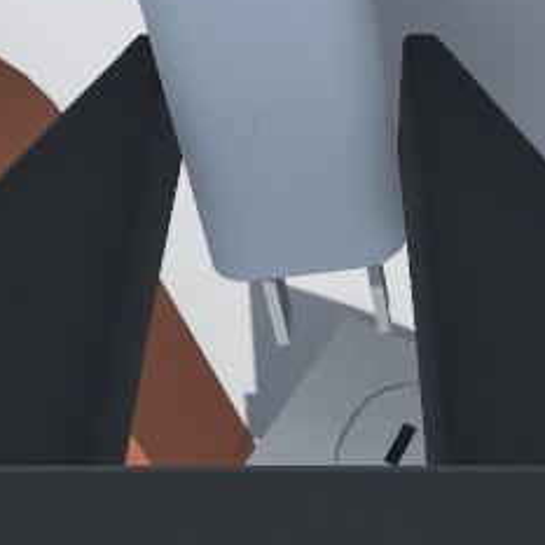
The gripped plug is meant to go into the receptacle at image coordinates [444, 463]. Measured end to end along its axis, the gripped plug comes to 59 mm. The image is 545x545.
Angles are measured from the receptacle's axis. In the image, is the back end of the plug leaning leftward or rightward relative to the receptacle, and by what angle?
Leftward, 10°
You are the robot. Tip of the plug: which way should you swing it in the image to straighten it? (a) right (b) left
b
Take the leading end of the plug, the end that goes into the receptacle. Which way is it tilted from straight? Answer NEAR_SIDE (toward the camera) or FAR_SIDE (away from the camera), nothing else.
NEAR_SIDE
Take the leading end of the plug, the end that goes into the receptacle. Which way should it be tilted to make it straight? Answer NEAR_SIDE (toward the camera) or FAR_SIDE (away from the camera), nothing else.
FAR_SIDE
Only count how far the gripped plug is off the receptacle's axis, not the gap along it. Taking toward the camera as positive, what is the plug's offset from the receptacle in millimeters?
-7.1 mm
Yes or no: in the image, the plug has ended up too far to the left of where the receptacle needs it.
Yes
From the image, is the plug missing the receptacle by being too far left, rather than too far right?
Yes
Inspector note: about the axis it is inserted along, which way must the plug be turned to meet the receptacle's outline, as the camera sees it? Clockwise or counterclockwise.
clockwise
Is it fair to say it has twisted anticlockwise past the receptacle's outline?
Yes
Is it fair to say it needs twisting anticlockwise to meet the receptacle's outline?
No
